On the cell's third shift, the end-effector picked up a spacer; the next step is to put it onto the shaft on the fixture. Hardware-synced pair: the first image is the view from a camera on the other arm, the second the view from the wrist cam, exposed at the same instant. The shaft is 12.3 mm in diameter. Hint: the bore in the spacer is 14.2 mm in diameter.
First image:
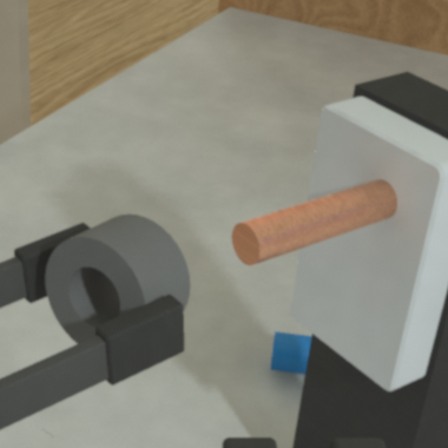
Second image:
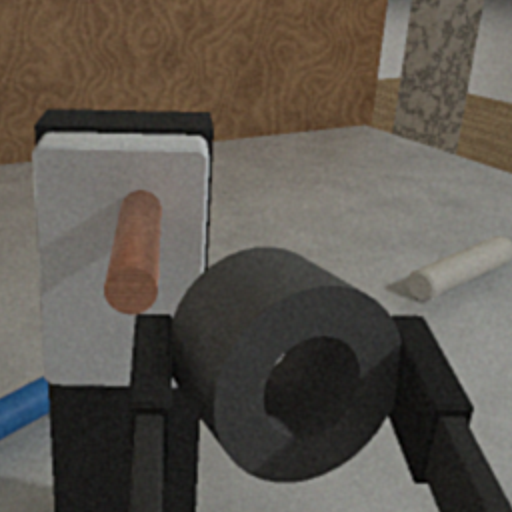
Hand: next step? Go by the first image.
Swing the spacer's back end 8 degrees up in the image and 20 degrees away from the camera, pivoting on its leading end. Shift the spacer 1.6 mm down in the image and 28.5 mm away from the camera. Then slide it straight on.

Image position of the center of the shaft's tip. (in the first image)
(245, 244)

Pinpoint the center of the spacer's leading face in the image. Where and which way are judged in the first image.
(140, 271)

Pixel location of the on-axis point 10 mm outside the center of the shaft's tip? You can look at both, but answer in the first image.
(216, 253)

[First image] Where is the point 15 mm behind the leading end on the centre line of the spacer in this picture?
(100, 294)

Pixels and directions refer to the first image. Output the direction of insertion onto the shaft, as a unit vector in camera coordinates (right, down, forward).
[0.83, -0.29, 0.47]

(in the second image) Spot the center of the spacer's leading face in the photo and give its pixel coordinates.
(252, 334)

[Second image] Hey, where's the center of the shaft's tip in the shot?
(130, 290)

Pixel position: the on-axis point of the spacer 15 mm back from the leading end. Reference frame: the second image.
(304, 380)

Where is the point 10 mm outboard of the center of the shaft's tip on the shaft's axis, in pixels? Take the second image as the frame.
(128, 312)

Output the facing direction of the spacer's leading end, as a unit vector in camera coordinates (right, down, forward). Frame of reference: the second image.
[-0.34, -0.26, 0.91]

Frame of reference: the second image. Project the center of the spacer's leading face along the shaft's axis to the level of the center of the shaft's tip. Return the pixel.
(228, 215)

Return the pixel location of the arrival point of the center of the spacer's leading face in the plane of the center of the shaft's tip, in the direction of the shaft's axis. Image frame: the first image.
(305, 218)
